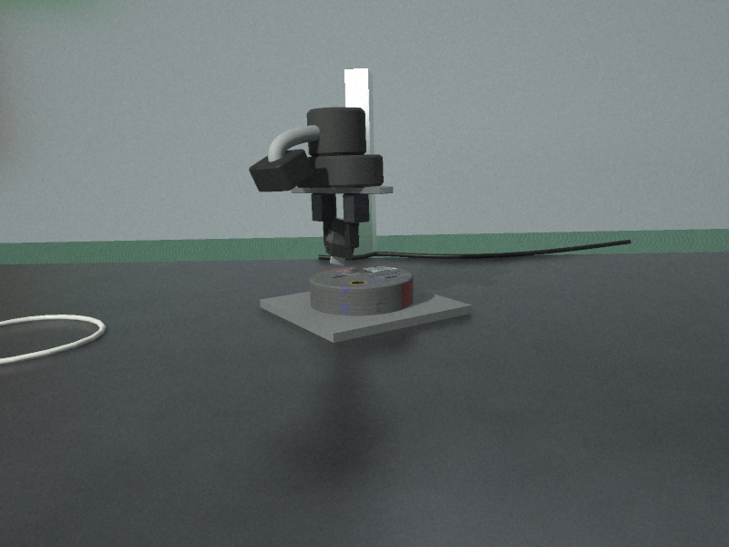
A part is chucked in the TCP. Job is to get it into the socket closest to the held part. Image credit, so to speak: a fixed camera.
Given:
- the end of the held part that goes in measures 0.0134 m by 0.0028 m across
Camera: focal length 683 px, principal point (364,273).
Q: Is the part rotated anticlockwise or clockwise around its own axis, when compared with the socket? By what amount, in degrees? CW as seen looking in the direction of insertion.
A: Unclear from this view: somewhere between 40° clockwise and 7° clockwise. A closer look or another angle would help.
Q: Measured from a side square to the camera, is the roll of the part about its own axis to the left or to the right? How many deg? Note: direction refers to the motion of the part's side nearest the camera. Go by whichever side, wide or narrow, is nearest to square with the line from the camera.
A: Unclear from this view: probably between 5° left and 28° right. A closer look or another angle would help.
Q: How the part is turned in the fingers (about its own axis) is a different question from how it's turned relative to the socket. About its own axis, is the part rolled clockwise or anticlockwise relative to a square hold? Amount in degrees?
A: Can't tell exactly from this view: somewhere between 48° clockwise and 15° clockwise. A closer look or another angle would help.
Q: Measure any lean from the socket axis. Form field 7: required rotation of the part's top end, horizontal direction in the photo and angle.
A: Left, 15°
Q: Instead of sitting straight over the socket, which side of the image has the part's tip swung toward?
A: Left
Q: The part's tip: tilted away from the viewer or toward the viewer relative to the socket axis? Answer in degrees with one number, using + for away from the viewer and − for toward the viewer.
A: -2
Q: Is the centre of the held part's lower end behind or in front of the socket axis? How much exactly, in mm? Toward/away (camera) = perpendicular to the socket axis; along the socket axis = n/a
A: Hard to tell from this view: somewhere between 7.0 mm in front and 12.0 mm behind. A closer look or another angle would help.
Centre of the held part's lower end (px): (336,264)
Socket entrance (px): (339,276)
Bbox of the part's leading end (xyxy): [329, 262, 343, 265]
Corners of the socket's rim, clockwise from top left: (331,277), (344,275), (346,275), (333,278)
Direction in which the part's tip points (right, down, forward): [-0.22, 0.96, 0.15]
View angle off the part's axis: 81°
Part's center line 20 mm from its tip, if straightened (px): (335,242)
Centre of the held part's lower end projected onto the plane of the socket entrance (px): (337,276)
